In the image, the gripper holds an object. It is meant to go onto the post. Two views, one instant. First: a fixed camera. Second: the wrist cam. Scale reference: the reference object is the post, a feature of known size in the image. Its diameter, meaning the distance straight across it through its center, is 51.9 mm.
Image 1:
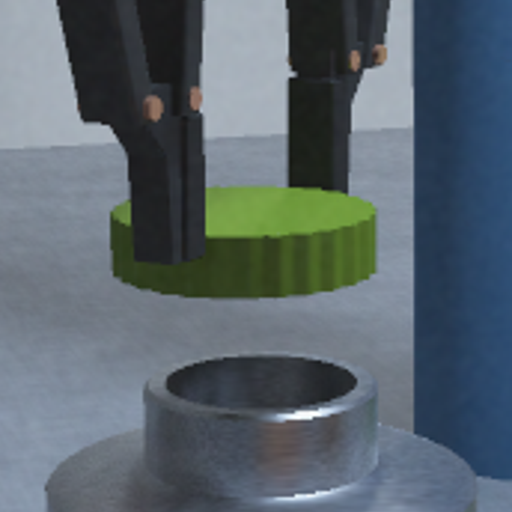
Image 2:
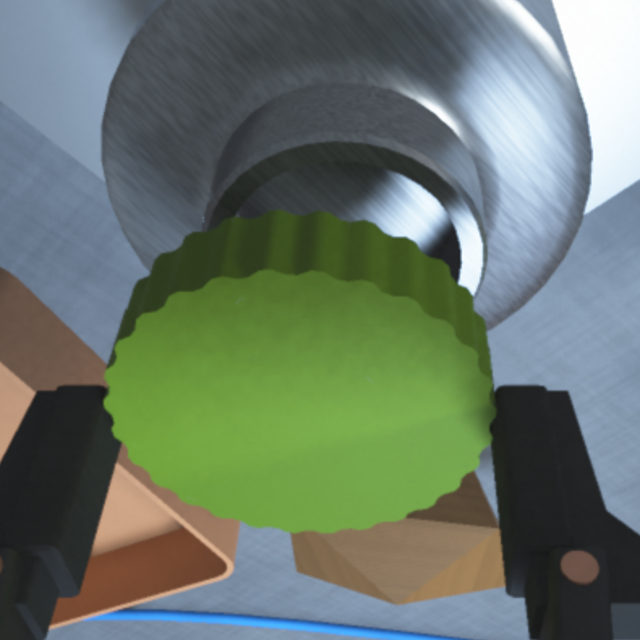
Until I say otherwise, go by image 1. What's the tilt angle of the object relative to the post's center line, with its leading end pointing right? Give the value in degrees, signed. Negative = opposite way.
0
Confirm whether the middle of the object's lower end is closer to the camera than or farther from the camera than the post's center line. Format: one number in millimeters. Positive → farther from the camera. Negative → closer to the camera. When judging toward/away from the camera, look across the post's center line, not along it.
-3.5
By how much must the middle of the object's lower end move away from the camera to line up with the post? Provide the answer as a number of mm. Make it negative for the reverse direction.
3.5
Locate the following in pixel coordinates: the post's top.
[261, 381]
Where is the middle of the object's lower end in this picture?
[244, 267]
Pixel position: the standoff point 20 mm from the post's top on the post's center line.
[260, 292]
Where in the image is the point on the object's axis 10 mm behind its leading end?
[244, 222]
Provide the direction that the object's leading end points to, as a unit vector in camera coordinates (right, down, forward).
[0.00, 0.99, 0.15]
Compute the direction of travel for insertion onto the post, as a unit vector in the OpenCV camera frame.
[0.00, 0.99, 0.15]
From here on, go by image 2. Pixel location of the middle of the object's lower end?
[308, 362]
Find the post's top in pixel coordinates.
[344, 265]
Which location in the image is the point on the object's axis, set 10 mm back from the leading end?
[303, 408]
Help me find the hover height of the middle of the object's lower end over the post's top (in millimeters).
26.4 mm
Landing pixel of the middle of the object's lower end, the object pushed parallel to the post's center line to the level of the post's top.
[317, 259]
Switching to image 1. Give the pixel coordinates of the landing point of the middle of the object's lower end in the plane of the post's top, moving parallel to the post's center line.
[245, 385]
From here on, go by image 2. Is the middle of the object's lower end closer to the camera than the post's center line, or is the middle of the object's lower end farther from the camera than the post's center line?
closer
